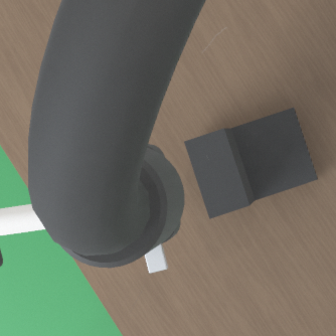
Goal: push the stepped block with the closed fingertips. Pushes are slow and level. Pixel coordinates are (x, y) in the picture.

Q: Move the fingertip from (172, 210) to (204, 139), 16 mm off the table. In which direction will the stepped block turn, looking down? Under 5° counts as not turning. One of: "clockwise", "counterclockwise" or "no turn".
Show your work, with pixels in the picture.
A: In the picture, it goes mostly up.
The center of mass is at (234, 167).
The push's line passes left of the center of mass.
Pushing up, left of the center of mass, turns it clockwise.
Answer: clockwise
